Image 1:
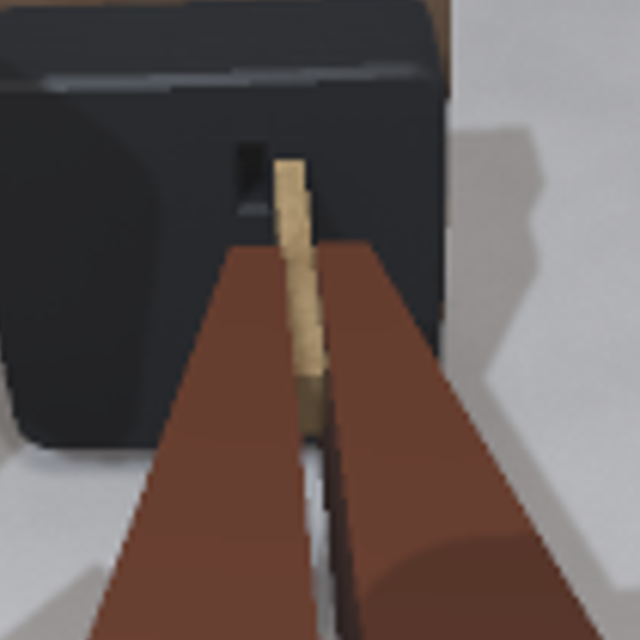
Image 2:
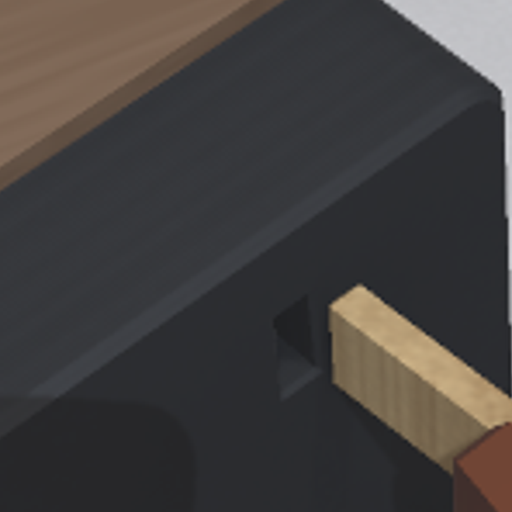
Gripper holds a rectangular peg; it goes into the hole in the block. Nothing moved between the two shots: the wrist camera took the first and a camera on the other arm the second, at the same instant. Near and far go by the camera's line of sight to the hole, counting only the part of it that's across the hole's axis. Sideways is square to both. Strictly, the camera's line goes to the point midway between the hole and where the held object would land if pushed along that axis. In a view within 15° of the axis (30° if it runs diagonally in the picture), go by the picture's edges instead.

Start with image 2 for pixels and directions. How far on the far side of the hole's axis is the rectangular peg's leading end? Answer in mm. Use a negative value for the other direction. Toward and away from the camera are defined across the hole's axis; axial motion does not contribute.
2.9

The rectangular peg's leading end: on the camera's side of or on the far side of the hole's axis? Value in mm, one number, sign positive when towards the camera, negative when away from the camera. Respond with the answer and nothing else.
-2.9
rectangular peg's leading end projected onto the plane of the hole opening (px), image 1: x=288, y=187
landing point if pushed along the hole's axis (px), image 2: x=340, y=329
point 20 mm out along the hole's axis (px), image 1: x=251, y=306
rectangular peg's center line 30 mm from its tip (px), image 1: x=307, y=390

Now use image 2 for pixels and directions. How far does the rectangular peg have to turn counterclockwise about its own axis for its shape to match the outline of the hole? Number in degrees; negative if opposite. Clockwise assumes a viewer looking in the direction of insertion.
3
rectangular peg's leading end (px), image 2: x=342, y=330
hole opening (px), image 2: x=298, y=345
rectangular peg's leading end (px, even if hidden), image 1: x=288, y=189
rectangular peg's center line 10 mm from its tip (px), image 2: x=444, y=409
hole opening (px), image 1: x=251, y=178

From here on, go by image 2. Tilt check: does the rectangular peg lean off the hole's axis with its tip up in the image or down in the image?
down

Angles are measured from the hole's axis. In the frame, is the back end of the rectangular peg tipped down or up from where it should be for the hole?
up

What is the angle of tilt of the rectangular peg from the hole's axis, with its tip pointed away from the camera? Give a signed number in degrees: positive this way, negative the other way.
0
